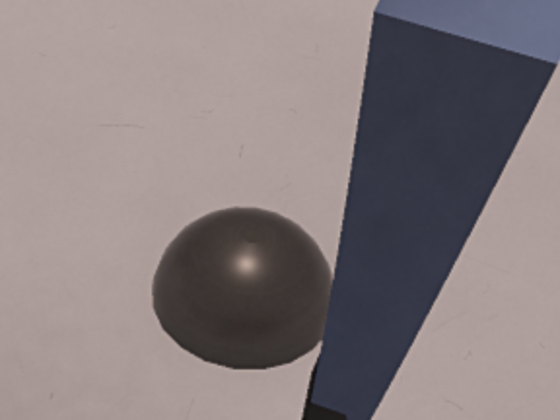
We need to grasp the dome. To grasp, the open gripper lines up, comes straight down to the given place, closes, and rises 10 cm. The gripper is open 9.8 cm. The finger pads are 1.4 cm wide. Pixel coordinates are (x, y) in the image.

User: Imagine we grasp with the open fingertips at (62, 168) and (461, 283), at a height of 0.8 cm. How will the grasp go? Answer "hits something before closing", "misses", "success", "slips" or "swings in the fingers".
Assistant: slips
